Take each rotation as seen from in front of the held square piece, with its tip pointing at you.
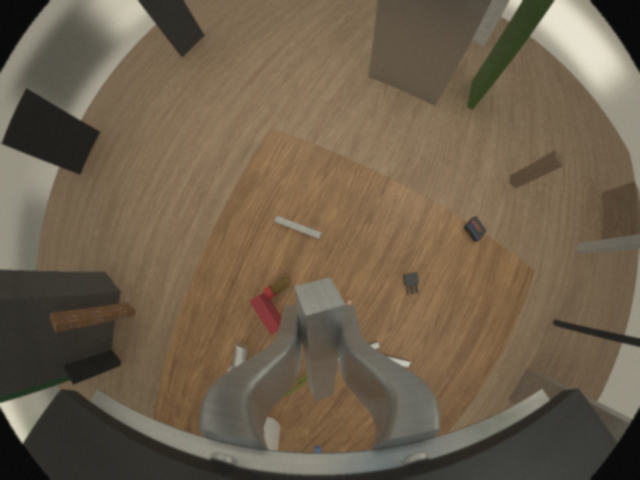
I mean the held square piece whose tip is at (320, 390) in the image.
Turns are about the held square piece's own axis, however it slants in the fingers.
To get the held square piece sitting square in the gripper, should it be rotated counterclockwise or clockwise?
counterclockwise
